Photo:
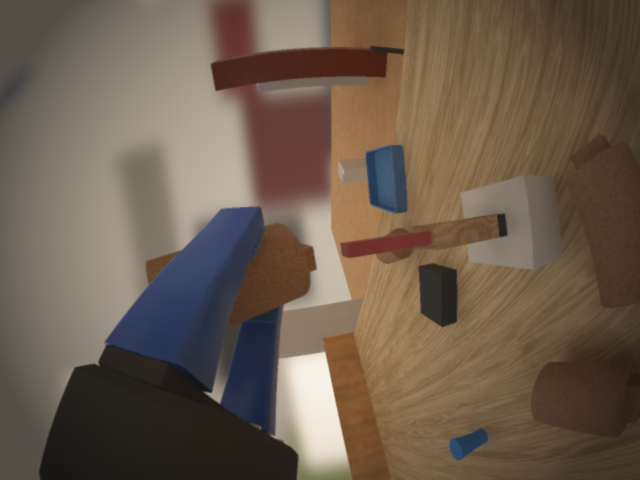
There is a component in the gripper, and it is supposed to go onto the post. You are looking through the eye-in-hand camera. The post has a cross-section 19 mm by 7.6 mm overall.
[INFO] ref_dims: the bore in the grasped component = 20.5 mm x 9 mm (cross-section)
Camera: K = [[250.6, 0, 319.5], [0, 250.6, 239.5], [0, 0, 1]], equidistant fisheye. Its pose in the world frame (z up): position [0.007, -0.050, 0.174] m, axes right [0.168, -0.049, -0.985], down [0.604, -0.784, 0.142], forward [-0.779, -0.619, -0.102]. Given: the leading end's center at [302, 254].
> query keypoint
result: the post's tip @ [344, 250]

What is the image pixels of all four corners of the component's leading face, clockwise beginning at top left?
[290, 240], [313, 246], [317, 270], [294, 261]
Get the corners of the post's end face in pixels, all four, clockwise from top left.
[340, 242], [347, 243], [349, 258], [341, 255]
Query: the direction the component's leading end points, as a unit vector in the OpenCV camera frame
[0.80, -0.27, 0.54]
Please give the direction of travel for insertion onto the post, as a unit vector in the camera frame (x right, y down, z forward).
[0.98, -0.14, 0.10]
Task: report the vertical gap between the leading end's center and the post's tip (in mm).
22 mm
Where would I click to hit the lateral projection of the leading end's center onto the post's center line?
[303, 256]
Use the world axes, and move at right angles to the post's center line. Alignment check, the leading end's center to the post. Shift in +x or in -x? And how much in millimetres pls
+x, 7 mm
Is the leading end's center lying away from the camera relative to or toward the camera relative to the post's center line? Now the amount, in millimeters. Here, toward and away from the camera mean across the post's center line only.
Hard to tell from this view: somewhere between 4 mm away and 16 mm away. I'd look again from closer, or from another side.
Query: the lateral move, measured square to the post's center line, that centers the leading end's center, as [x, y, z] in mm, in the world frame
[6.8, 4.6, 0.0]
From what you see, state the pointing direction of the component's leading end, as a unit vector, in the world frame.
[-0.45, -0.16, -0.88]
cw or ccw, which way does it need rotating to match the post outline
ccw
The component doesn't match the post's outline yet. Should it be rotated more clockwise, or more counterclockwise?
It should be rotated more counterclockwise.
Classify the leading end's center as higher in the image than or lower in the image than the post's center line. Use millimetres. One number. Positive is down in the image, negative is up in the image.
-1
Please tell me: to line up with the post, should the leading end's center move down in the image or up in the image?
down
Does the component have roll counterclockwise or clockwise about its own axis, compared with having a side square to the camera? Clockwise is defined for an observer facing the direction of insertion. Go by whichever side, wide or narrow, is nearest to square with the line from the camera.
clockwise
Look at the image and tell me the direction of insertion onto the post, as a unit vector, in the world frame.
[0.00, 0.00, -1.00]
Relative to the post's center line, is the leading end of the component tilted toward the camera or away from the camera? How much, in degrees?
away, 26.6 degrees
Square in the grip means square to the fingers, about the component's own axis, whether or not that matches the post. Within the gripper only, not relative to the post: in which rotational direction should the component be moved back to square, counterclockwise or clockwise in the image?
Clockwise
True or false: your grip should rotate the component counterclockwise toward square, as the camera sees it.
False
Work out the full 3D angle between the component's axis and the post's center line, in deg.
28.3 degrees
